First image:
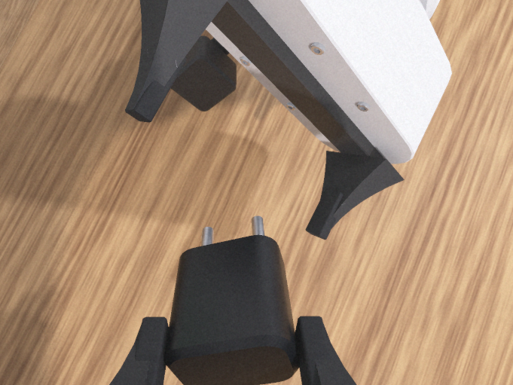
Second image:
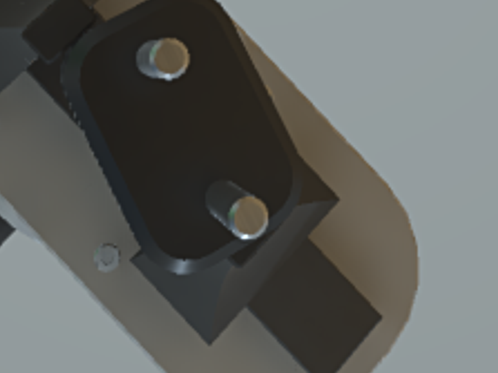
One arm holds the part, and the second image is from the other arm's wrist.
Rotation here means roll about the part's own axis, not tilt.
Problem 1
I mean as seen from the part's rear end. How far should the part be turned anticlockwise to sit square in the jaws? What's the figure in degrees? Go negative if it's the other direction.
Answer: -16
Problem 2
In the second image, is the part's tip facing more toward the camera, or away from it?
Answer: toward
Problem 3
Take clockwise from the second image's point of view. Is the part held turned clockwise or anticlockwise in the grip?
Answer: clockwise
